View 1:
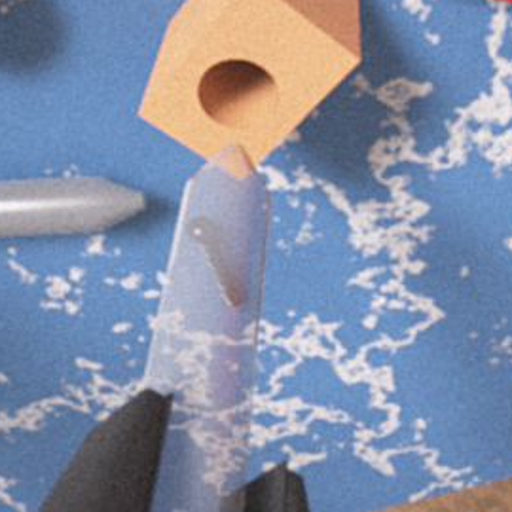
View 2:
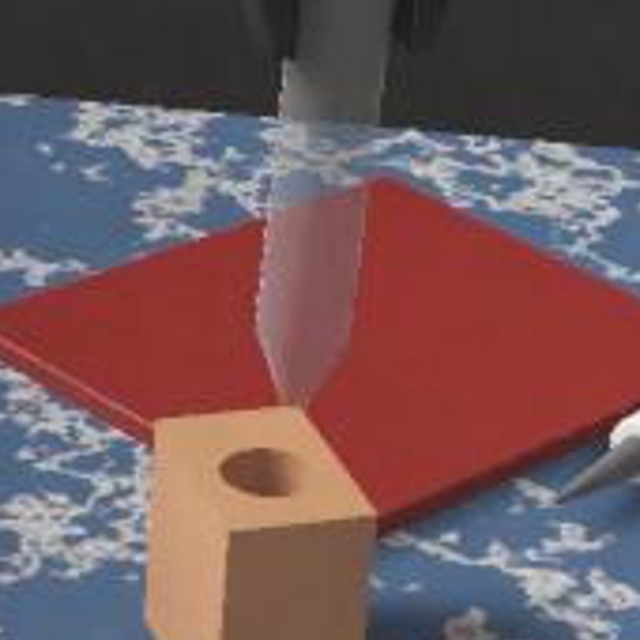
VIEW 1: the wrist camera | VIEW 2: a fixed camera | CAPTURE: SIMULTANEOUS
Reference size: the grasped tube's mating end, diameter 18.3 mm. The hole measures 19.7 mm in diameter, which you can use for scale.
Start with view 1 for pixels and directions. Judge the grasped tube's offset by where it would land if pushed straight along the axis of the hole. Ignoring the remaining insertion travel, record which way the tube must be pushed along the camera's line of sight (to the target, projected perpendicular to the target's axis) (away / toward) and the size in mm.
Toward, 4 mm

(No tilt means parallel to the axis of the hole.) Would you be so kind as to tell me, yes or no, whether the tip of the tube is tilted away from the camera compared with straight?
No

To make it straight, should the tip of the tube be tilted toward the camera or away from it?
The tip should be tilted 2° away from the camera.

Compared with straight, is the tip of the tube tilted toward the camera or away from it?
The tip is tilted 2° toward the camera.

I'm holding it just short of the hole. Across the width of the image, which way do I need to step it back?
To the left.

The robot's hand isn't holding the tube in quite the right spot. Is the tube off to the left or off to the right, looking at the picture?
It's off to the right.

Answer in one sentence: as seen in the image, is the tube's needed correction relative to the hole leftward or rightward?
Its needed correction is leftward.
